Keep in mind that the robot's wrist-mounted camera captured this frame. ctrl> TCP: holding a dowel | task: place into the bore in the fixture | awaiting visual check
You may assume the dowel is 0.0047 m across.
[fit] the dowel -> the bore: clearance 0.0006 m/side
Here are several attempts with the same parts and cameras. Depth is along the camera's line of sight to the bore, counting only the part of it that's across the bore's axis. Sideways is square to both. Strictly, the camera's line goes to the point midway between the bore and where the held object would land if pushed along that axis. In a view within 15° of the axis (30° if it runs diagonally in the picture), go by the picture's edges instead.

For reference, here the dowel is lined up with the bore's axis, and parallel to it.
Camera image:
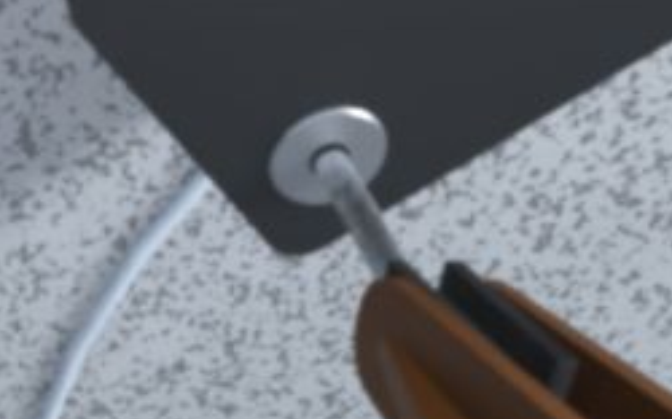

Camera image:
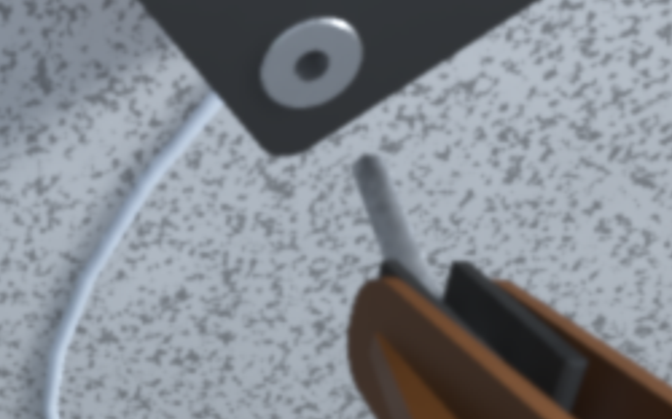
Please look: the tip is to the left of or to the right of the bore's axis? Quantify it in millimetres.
left, 0.8 mm

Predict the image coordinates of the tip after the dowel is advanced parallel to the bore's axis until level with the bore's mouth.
[304, 63]

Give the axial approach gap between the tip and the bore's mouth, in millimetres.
32.6 mm

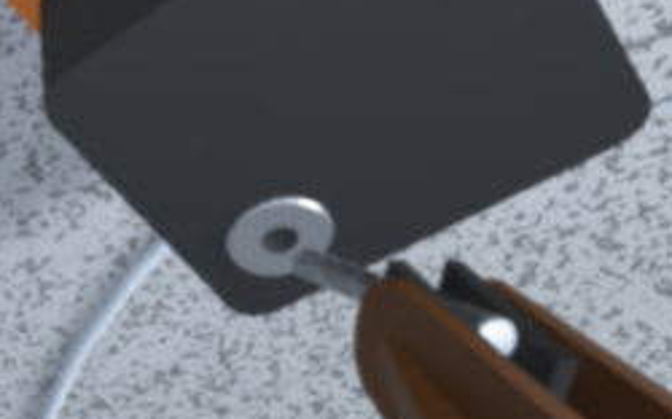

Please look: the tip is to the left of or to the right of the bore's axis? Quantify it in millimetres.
right, 2.9 mm

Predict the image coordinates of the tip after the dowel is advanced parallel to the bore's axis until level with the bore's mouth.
[293, 221]

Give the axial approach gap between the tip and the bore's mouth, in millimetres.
10.0 mm

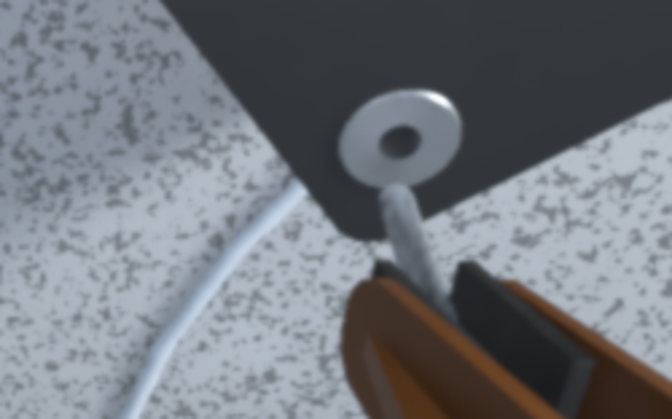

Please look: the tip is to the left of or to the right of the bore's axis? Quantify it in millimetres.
left, 3.0 mm

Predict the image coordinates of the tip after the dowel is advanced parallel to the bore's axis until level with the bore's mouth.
[389, 181]

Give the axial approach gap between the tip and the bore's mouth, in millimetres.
4.6 mm
